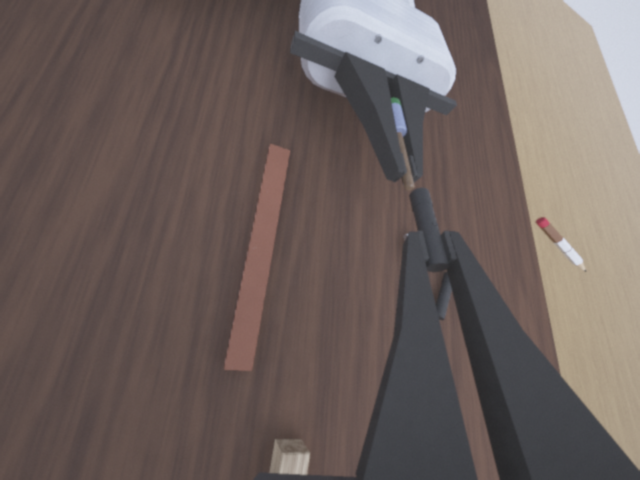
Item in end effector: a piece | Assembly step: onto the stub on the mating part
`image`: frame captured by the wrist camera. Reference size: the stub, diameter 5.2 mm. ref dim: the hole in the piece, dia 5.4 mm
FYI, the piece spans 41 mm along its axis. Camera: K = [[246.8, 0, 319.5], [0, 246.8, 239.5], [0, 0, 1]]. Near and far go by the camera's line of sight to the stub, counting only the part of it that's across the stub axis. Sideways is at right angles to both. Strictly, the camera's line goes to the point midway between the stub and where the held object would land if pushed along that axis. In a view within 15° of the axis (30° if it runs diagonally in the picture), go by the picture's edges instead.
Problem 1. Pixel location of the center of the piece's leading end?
[418, 193]
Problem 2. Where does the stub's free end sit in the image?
[409, 188]
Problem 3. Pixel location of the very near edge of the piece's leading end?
[417, 187]
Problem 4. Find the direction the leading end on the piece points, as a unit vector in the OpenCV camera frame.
[0.03, -0.85, 0.53]
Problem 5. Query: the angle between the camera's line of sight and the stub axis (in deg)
59°
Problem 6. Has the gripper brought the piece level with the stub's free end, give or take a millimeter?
No
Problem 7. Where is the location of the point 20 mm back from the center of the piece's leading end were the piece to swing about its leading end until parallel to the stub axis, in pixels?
[427, 229]
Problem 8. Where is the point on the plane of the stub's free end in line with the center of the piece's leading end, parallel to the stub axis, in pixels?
[414, 177]
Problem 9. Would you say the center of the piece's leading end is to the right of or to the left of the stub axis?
Right
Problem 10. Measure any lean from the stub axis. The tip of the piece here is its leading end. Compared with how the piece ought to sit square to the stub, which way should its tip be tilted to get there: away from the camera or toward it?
Toward it
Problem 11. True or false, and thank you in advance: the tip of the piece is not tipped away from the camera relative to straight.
False
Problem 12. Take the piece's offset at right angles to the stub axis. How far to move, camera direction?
9.2 mm away from the camera.
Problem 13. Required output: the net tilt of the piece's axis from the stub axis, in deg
10°
